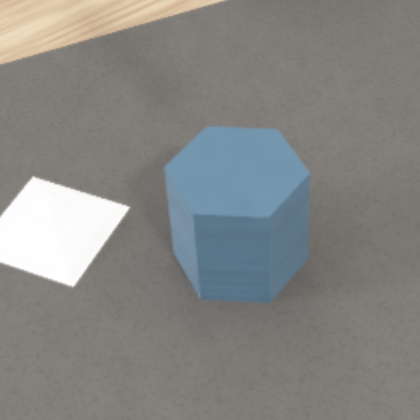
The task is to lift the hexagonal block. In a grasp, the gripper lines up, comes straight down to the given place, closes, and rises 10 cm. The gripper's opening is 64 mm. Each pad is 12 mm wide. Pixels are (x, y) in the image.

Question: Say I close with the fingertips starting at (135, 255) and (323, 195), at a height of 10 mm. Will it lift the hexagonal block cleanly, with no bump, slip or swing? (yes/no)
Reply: yes
